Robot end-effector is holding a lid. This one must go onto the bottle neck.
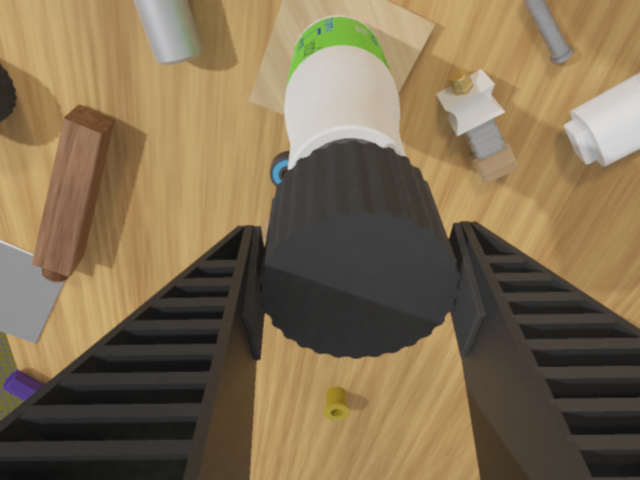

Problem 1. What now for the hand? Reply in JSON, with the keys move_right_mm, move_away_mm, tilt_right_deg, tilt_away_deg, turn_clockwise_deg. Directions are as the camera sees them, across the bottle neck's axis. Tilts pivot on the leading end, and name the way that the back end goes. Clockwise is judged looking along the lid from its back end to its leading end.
{"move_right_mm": 0.0, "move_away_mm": 0.0, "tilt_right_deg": 0, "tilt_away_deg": 0, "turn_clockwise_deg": 0}

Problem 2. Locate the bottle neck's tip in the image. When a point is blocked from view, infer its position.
(348,185)

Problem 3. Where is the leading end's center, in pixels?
(351,214)

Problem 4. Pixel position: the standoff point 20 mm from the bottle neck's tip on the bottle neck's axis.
(352,227)

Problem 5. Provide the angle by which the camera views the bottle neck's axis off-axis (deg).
30°

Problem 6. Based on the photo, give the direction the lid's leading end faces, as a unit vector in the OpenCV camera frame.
[0.00, -0.60, 0.80]

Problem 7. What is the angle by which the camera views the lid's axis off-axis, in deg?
34°

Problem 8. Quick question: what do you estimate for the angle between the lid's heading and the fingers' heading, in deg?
11°

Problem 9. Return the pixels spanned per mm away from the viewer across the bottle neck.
3.2

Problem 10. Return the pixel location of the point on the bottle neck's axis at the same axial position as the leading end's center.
(351,214)

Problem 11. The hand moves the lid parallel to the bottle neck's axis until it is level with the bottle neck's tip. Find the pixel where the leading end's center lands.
(348,185)
